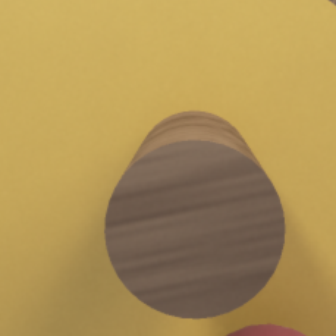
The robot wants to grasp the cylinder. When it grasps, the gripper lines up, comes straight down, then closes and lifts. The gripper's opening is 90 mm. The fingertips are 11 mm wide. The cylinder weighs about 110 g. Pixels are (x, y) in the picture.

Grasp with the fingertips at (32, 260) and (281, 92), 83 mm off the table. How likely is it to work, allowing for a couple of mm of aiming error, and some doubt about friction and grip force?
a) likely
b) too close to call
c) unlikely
b
